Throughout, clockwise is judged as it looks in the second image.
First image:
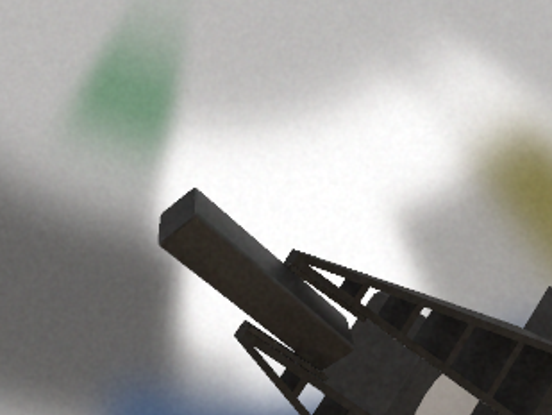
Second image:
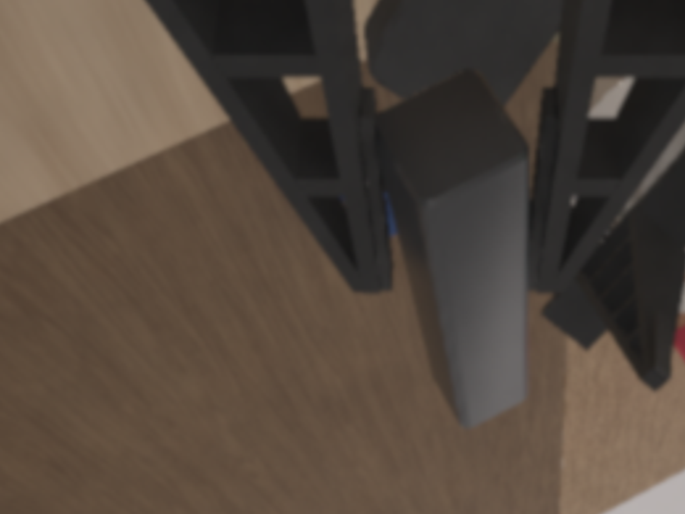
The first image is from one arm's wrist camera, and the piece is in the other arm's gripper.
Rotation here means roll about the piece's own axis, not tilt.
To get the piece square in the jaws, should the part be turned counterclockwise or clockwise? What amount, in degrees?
28 degrees clockwise

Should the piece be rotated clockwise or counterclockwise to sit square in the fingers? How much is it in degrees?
28 degrees clockwise
